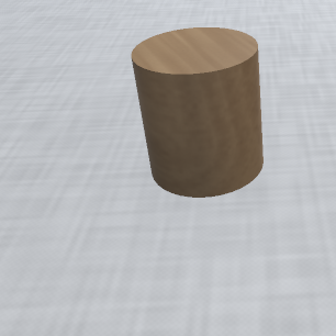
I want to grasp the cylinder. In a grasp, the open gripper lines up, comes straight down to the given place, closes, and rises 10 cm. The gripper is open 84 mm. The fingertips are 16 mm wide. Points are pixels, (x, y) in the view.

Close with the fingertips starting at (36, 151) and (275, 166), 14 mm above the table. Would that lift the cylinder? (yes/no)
no
